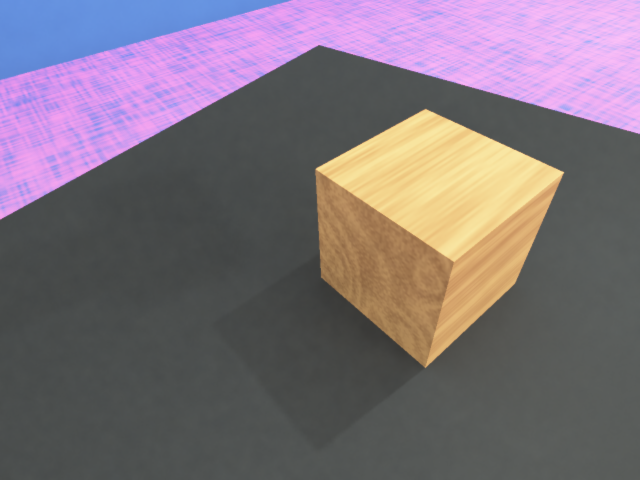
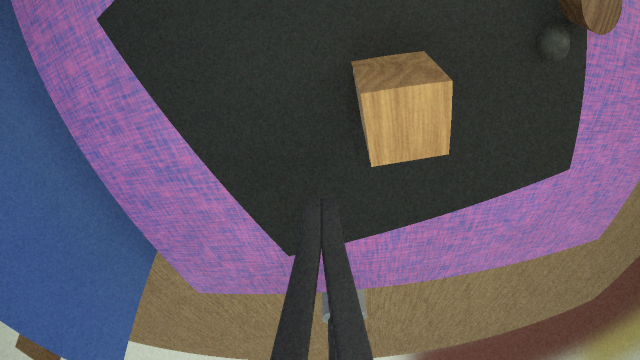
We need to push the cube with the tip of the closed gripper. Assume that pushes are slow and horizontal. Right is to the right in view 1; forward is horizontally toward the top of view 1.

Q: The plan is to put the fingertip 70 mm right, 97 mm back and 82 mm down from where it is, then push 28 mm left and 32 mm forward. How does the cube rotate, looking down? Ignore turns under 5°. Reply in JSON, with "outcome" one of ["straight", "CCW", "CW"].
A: {"outcome": "straight"}
